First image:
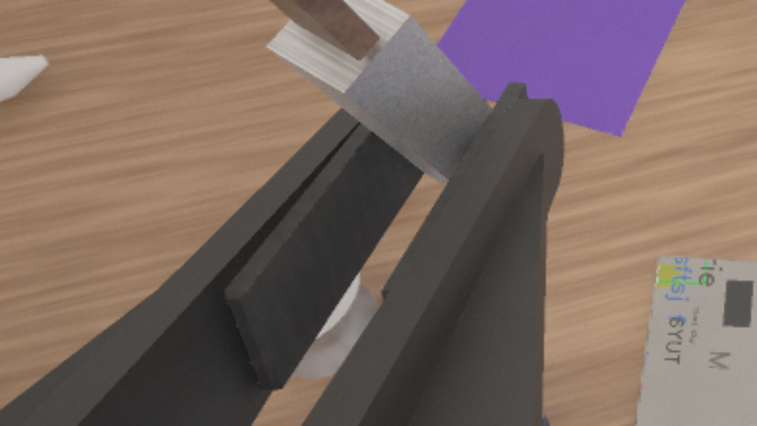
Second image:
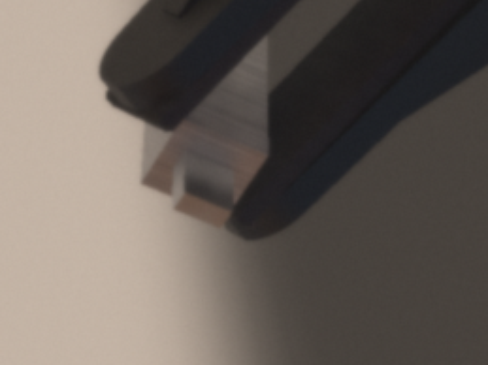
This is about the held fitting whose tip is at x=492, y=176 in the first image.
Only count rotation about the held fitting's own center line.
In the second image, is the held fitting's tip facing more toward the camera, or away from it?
toward
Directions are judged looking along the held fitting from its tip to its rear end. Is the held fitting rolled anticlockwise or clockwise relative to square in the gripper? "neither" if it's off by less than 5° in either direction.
anticlockwise
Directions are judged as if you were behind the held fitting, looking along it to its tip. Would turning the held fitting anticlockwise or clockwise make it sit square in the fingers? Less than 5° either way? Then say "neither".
anticlockwise
